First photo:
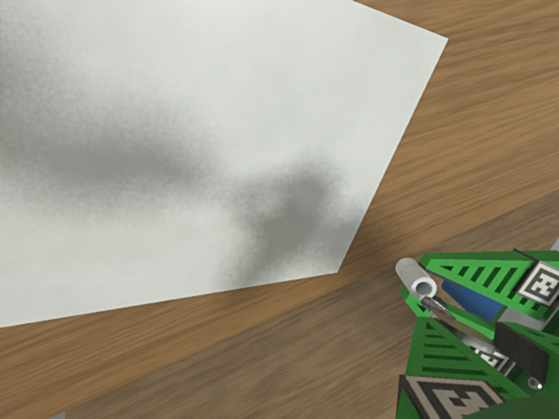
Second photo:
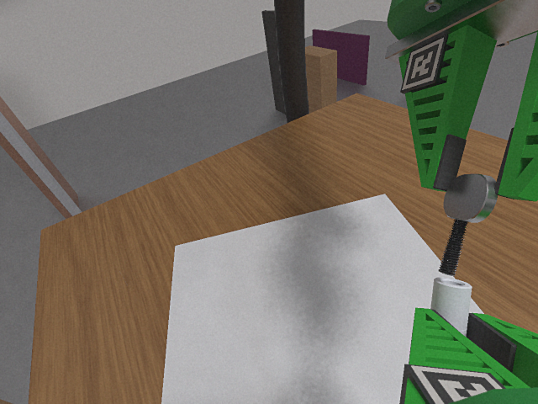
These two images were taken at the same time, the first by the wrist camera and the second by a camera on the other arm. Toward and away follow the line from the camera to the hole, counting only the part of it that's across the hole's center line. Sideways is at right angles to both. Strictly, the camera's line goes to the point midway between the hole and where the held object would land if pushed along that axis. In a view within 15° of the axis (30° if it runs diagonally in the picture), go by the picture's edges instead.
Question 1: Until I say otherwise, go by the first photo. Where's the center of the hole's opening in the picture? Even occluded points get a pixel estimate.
(423,289)
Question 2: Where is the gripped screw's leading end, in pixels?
(426,301)
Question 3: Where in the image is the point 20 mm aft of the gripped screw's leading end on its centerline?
(452,323)
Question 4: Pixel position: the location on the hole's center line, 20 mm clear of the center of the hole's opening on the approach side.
(443,314)
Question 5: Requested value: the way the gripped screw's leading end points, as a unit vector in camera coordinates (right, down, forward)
[0.05, -0.09, 0.99]
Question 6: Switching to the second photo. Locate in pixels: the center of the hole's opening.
(452,281)
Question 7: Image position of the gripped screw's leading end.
(446,273)
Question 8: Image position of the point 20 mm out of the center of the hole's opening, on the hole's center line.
(459,222)
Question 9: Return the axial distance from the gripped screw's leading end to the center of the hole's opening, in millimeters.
3.2
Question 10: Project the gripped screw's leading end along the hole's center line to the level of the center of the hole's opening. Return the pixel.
(445,283)
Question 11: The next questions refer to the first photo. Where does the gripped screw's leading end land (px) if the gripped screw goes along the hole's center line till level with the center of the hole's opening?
(423,297)
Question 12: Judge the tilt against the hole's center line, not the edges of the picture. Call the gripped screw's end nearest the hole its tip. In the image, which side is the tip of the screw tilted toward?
Left
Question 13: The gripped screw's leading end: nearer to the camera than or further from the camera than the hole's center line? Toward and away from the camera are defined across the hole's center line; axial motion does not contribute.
Further
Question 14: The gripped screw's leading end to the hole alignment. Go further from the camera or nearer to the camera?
Nearer
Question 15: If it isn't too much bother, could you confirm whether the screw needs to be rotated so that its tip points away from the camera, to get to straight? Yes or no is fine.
No
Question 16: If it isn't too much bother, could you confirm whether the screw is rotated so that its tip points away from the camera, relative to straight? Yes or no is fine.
Yes
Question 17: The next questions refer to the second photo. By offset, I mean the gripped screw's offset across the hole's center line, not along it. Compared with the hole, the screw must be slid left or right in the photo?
Right
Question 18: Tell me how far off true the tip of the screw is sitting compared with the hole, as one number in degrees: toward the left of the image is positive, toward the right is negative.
7°
